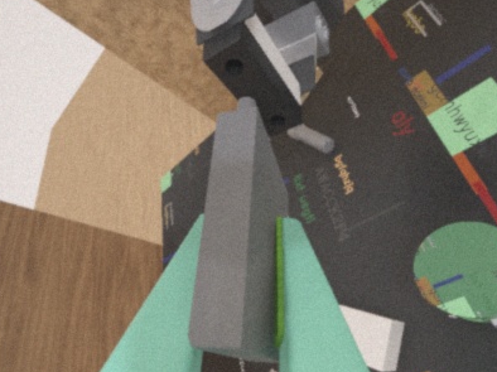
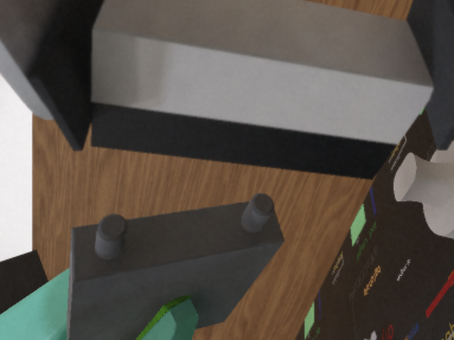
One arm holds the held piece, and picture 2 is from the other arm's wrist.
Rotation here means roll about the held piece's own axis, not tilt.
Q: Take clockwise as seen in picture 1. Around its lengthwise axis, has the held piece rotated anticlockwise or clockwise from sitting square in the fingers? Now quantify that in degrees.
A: Anticlockwise, 18°
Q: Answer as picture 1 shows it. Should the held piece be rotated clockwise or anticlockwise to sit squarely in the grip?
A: Clockwise
